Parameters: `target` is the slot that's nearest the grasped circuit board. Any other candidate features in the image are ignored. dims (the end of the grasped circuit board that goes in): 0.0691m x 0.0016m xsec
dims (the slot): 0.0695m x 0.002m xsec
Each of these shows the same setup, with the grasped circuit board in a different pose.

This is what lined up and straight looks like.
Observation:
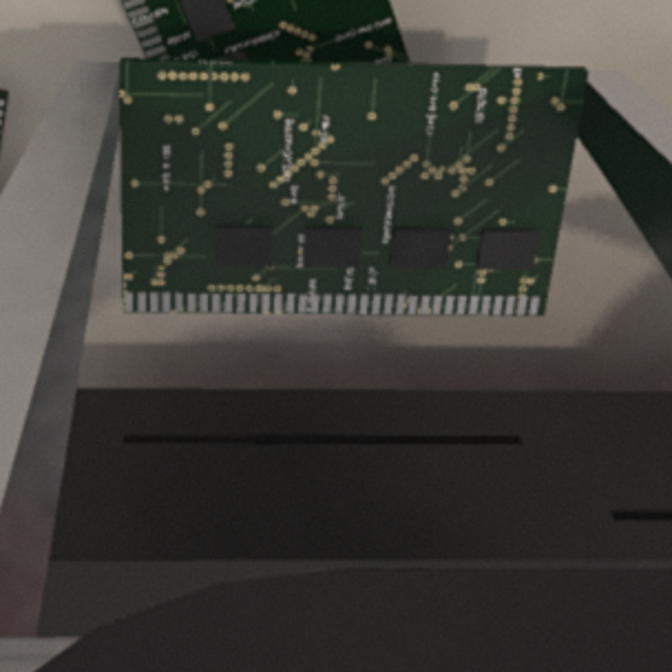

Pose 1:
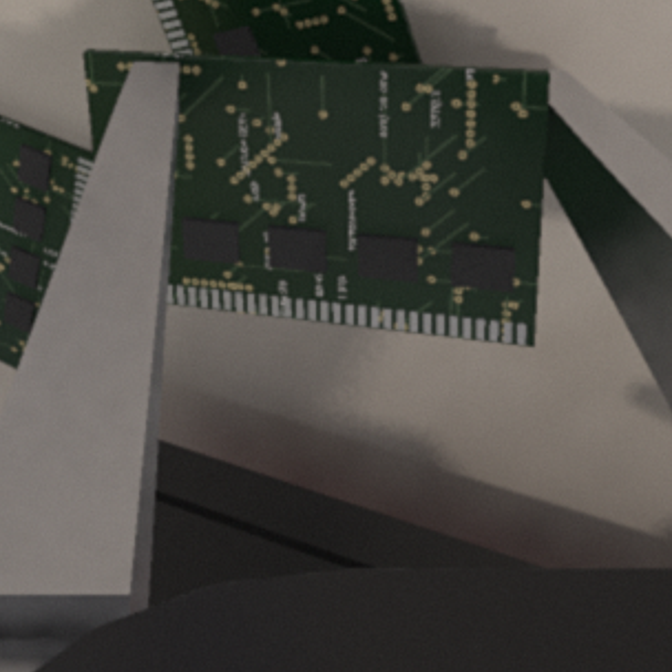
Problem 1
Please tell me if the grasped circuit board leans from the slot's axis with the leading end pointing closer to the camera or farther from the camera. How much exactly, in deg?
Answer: Closer, 6°
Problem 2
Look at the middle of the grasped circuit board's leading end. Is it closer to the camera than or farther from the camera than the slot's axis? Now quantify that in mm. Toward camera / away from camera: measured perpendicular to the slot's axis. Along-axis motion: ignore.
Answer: Farther, 3.8 mm
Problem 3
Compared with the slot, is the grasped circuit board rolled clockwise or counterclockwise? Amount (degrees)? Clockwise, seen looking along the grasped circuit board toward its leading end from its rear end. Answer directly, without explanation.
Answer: Counterclockwise, 6°
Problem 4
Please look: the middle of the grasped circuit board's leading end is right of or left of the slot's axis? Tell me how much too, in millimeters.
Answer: Left, 4.4 mm
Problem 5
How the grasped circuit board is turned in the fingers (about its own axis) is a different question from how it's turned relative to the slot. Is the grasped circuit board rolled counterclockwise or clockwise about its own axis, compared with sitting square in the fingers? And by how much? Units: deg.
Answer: Clockwise, 16°
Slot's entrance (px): [320, 553]

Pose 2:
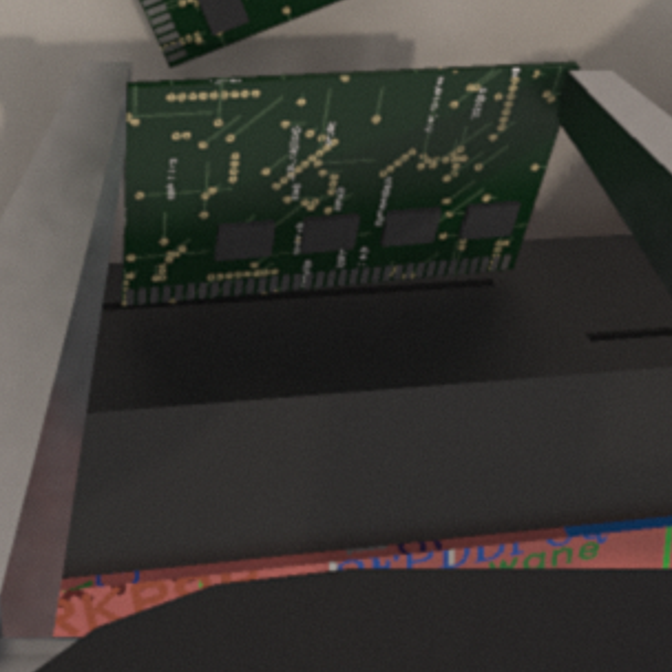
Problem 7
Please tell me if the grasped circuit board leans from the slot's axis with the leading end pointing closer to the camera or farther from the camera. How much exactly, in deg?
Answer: Farther, 10°
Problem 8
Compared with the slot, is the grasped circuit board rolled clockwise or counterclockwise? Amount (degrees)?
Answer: Counterclockwise, 3°
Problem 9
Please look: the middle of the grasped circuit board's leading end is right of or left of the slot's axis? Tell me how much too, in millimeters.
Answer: Right, 4.0 mm
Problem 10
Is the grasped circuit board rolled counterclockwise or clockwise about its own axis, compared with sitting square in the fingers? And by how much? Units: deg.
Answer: Counterclockwise, 9°
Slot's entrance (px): [301, 294]

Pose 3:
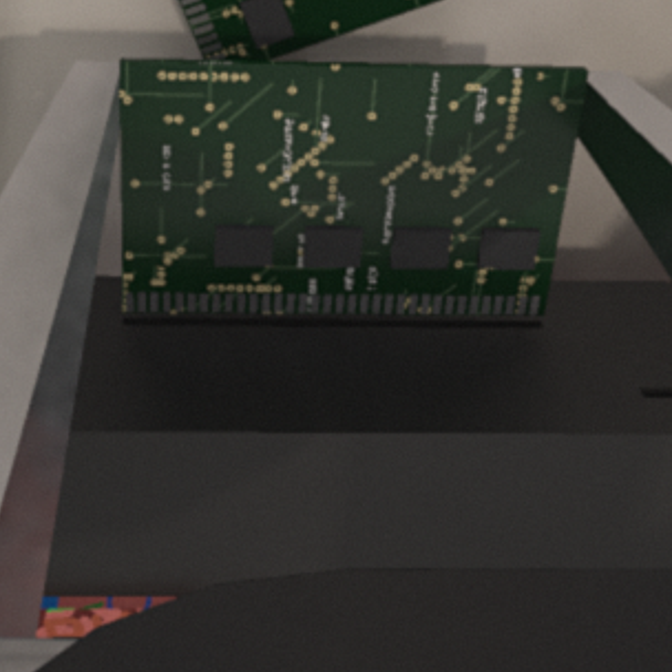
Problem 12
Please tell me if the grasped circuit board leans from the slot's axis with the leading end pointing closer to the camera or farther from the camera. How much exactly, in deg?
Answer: 0°
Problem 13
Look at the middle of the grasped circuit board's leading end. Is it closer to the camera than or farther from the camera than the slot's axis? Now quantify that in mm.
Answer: Closer, 0.1 mm
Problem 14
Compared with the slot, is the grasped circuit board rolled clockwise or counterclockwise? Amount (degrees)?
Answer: 0°
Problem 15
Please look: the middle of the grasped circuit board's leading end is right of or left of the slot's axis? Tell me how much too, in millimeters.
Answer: Left, 0.1 mm
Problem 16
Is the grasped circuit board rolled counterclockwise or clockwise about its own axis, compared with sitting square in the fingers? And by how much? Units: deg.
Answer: 0°
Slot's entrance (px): [334, 322]

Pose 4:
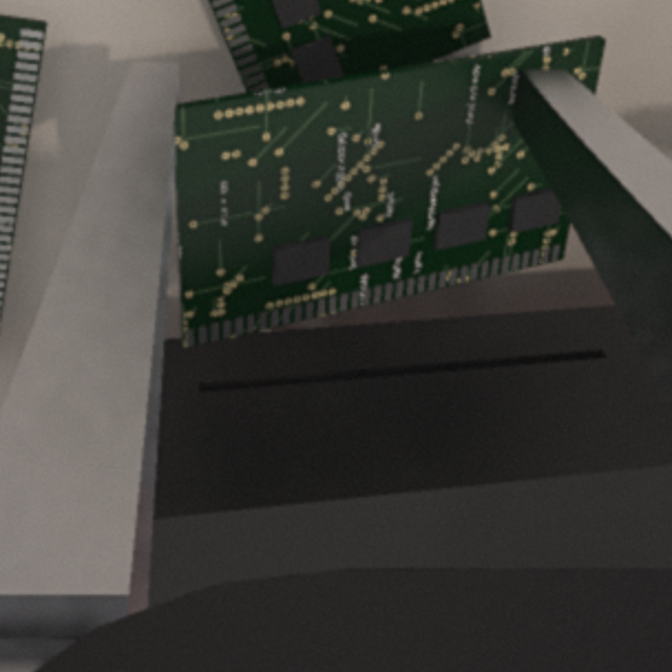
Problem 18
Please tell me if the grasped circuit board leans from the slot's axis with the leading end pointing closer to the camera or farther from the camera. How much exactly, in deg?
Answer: Farther, 6°
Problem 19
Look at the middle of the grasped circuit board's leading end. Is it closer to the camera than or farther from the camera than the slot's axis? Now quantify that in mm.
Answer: Farther, 5.3 mm
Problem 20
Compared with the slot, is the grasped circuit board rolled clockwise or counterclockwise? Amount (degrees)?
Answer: Counterclockwise, 9°
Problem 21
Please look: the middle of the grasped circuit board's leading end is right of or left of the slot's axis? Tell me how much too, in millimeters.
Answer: Left, 5.5 mm
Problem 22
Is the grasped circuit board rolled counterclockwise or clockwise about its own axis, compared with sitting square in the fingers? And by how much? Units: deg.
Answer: Counterclockwise, 15°
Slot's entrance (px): [408, 370]

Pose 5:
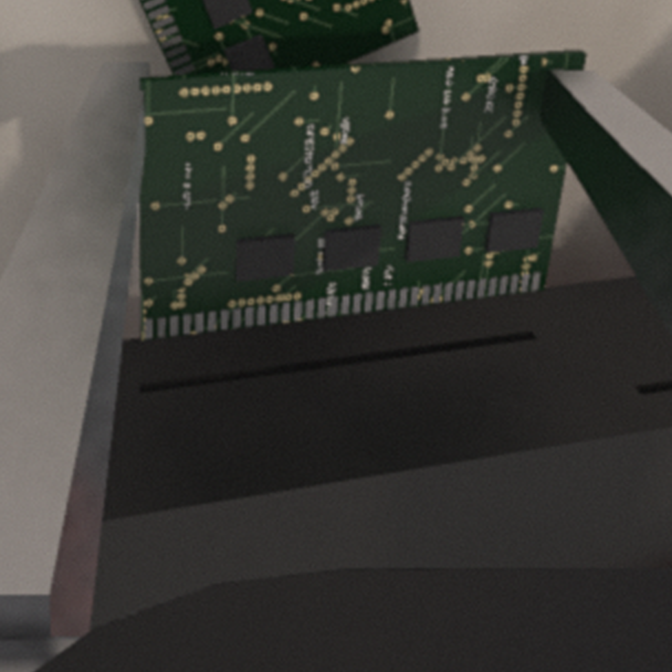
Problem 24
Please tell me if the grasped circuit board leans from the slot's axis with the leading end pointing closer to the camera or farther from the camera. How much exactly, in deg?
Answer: 0°
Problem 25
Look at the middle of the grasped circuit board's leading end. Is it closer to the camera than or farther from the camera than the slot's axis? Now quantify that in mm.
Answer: 0.0 mm
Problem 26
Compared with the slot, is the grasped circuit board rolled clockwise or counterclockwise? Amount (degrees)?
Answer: 0°
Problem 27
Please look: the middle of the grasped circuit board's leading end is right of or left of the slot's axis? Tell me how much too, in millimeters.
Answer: 0.0 mm
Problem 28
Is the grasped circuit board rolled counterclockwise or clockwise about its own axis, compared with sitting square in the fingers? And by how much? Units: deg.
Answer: Counterclockwise, 11°
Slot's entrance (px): [346, 360]
